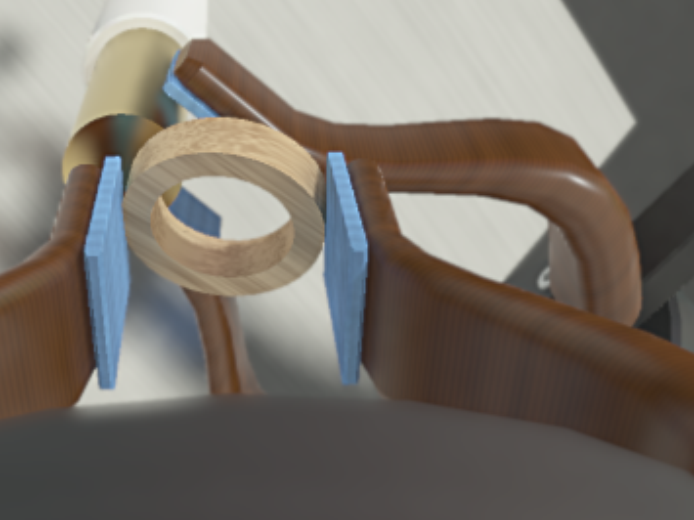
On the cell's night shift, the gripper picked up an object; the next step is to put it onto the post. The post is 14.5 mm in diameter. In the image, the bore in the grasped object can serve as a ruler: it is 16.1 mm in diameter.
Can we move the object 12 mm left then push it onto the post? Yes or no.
No. Tilt the object's tail end 6° right and 19° to the near side, pivoting on its leading end. Then make that move, and guide it straight on.
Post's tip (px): (122, 170)
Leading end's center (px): (228, 192)
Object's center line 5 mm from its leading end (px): (222, 223)
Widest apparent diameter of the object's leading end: 198 px
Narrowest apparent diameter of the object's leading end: 140 px
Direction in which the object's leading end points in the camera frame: [0.11, -0.75, 0.65]
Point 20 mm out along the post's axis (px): (106, 253)
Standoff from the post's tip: 4 mm
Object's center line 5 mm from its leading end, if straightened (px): (228, 211)
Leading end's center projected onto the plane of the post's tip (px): (227, 177)
